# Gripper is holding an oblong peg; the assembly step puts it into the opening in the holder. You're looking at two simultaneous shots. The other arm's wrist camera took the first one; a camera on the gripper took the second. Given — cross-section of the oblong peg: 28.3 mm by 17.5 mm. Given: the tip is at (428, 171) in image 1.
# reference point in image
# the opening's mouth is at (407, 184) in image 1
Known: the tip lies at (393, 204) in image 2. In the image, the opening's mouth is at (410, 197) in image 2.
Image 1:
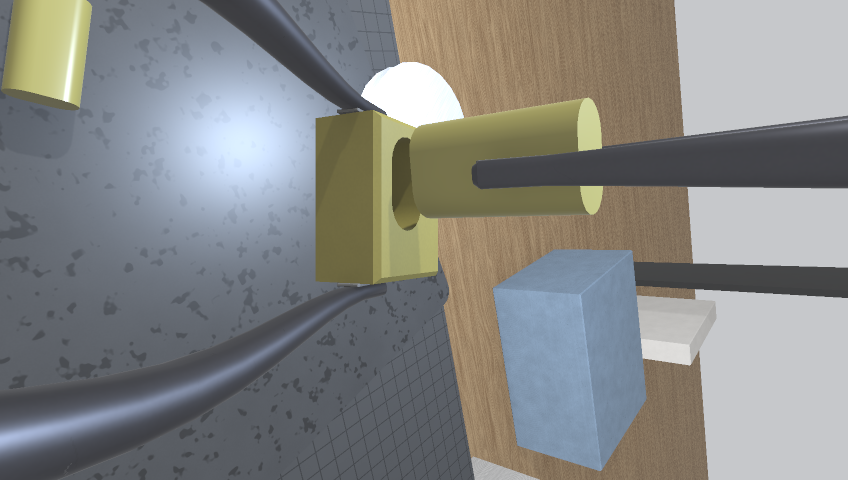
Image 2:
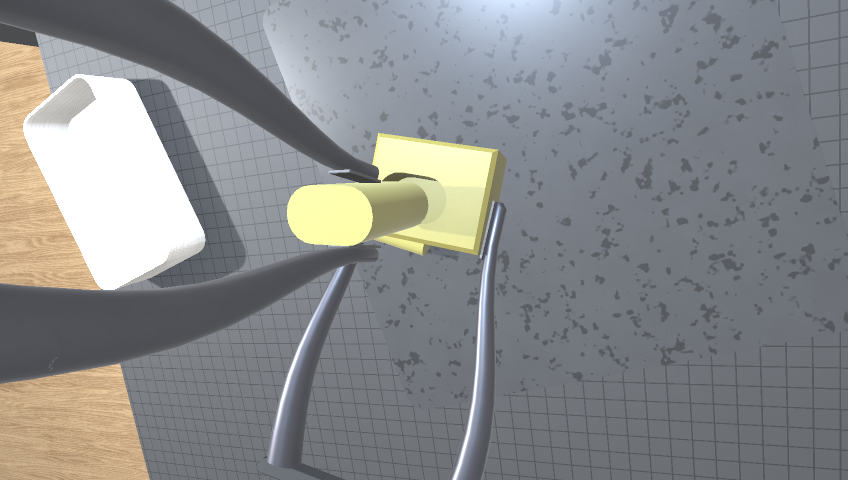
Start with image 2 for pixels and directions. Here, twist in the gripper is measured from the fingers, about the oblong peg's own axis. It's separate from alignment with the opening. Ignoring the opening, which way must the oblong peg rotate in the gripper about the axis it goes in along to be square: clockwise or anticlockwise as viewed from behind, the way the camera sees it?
anticlockwise
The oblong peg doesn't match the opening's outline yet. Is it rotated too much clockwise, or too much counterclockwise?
It's rotated too much counterclockwise.
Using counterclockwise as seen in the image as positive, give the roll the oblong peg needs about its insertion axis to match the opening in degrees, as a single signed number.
-8
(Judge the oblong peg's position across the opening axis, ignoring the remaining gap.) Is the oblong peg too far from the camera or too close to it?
Too far from the camera, by 2.5 mm.
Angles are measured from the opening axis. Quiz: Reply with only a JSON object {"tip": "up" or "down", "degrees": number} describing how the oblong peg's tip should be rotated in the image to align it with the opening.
{"tip": "down", "degrees": 9}
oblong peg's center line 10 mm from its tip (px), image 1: (456, 169)
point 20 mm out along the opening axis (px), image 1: (465, 180)
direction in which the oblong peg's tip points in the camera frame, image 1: [-0.80, -0.01, 0.60]
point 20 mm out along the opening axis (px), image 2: (392, 192)
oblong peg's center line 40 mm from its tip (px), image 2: (343, 212)
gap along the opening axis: 9.8 mm
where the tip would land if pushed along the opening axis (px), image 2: (402, 206)
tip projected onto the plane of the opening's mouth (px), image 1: (400, 173)
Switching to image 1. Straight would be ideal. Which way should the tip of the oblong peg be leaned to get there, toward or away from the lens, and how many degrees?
Toward the lens, 9°
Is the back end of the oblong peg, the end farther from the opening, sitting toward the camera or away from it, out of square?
Toward the camera
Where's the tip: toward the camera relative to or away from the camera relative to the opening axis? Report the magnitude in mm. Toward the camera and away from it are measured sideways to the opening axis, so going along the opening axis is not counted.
toward, 3.6 mm
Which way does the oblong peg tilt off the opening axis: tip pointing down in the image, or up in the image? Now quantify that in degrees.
down, 1 deg
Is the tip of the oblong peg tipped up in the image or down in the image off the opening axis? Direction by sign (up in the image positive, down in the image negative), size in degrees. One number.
-1
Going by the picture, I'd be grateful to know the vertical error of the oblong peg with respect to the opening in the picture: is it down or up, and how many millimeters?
Up, 3.3 mm
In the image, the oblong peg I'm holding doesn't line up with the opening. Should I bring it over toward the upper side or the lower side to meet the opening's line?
lower
